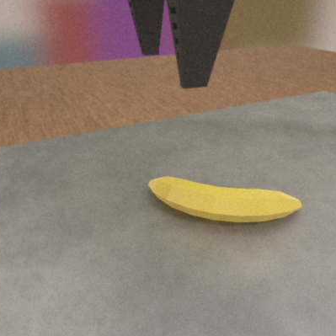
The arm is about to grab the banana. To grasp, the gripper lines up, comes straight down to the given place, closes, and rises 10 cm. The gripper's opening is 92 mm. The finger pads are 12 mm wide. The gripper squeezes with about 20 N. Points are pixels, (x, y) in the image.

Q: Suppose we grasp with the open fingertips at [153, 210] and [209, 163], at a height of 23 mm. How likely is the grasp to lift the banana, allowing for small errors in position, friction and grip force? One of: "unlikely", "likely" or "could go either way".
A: could go either way
